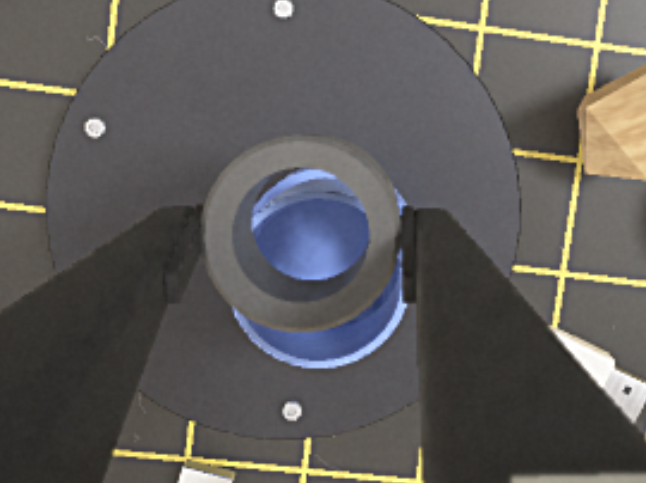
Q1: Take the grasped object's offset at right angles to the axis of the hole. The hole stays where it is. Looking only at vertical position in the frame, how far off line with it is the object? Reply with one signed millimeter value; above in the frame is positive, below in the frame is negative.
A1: +13 mm

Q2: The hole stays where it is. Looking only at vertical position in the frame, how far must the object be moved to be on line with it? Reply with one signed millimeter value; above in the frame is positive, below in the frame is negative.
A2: -13 mm

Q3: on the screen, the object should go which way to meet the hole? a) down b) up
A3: a

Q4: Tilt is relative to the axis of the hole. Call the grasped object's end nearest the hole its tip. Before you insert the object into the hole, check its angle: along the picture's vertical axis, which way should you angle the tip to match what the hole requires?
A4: Up

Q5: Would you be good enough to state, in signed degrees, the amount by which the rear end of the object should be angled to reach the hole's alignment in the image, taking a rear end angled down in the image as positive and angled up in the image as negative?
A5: +2°
